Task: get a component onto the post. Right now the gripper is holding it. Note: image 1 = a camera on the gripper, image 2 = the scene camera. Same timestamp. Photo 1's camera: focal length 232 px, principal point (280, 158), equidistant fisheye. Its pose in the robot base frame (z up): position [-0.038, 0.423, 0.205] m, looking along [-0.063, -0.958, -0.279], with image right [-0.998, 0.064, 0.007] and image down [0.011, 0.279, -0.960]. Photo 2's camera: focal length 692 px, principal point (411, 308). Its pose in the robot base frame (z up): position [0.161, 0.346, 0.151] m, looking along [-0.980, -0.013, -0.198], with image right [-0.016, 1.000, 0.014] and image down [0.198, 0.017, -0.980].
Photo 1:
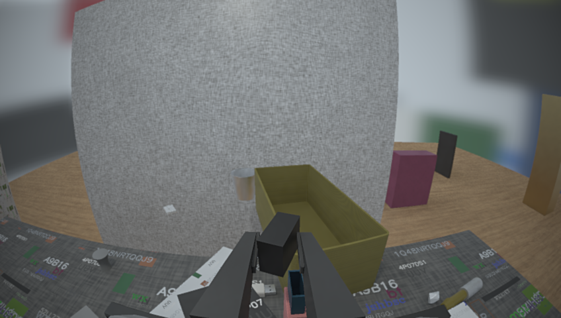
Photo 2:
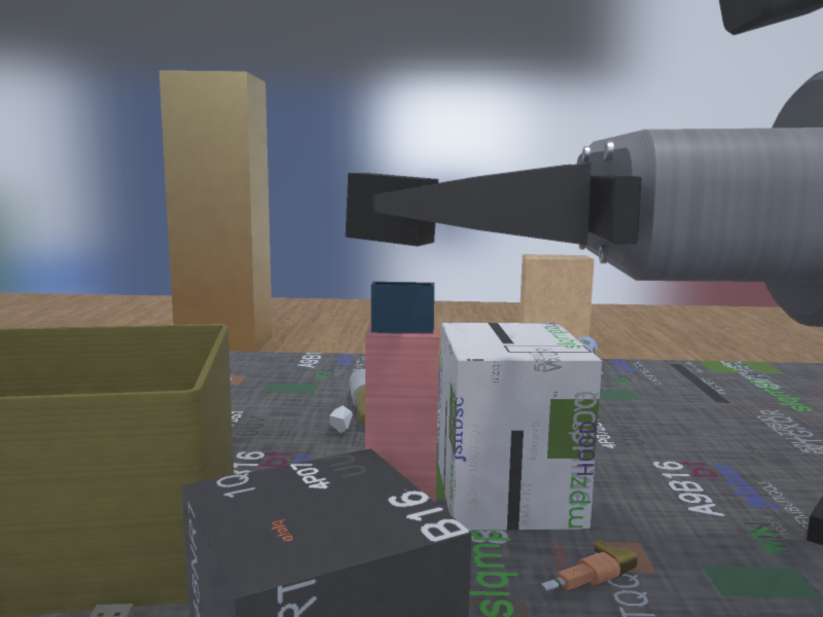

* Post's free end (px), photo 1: (296, 282)
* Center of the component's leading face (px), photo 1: (280, 258)
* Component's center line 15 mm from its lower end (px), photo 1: (280, 234)
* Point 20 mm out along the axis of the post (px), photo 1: (298, 253)
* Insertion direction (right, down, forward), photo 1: [-0.01, 0.96, 0.28]
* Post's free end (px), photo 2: (403, 283)
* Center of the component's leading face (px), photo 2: (389, 240)
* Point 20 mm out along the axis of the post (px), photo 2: (404, 219)
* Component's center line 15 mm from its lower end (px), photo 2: (392, 188)
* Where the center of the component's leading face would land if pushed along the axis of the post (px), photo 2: (389, 287)
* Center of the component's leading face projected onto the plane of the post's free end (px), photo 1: (280, 278)

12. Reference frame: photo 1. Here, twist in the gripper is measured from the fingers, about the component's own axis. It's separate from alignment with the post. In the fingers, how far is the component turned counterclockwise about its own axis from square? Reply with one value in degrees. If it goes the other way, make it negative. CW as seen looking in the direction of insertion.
-21

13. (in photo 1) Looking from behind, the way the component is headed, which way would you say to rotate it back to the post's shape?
Counterclockwise.

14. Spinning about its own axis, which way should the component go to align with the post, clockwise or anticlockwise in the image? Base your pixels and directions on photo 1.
It should go anticlockwise.

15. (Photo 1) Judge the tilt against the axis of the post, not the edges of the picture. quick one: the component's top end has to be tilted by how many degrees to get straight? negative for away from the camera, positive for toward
-3°

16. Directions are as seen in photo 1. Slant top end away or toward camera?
away

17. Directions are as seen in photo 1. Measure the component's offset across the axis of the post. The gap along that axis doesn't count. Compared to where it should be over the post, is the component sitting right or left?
left

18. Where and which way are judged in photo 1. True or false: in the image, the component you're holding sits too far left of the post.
True

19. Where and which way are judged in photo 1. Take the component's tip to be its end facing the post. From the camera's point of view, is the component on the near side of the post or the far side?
The far side.

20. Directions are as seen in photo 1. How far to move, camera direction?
2.9 mm toward the camera.
